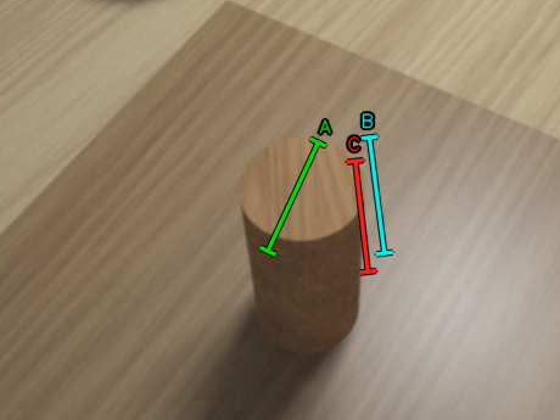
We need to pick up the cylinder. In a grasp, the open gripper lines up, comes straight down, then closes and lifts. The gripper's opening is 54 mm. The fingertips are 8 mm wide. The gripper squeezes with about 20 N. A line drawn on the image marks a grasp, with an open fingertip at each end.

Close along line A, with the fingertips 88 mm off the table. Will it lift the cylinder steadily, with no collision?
Yes.
